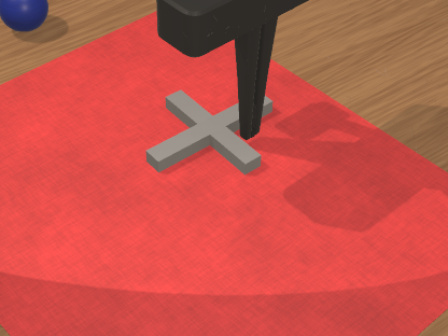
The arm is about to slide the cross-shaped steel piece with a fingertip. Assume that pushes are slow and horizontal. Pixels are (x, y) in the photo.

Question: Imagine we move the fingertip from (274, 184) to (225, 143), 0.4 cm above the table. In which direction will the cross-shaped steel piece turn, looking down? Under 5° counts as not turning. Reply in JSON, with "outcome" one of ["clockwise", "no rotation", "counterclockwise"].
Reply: {"outcome": "no rotation"}
